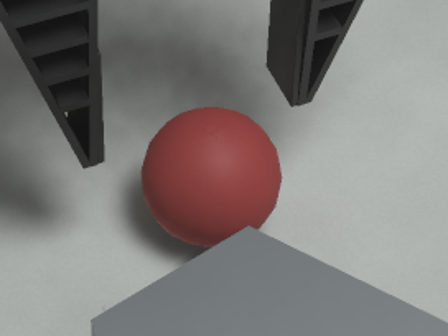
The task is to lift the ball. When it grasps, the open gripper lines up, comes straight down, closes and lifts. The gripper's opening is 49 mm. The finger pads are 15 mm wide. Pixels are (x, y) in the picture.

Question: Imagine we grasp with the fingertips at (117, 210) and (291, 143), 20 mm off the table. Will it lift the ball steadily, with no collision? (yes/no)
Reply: yes
